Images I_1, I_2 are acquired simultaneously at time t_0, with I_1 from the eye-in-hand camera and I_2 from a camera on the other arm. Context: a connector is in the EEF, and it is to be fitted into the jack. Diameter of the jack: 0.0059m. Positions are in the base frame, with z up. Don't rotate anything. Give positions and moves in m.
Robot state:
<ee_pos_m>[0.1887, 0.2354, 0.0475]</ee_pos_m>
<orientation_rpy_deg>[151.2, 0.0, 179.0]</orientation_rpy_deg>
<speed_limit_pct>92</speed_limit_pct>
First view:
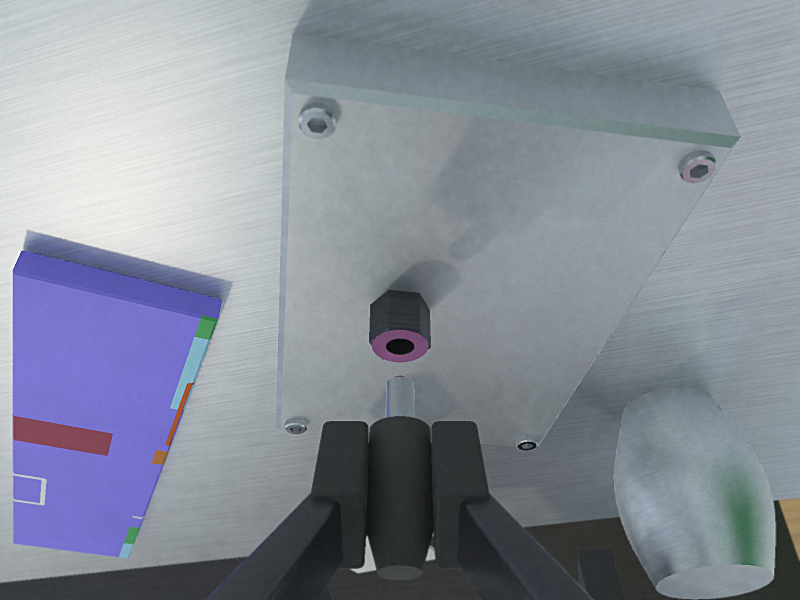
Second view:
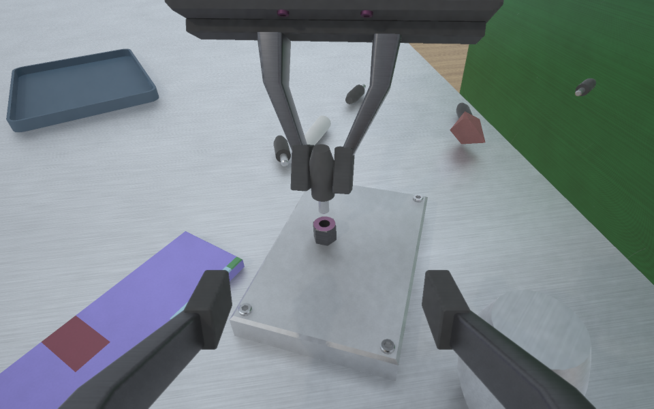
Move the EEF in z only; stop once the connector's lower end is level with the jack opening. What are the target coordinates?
[0.1887, 0.2354, 0.0393]
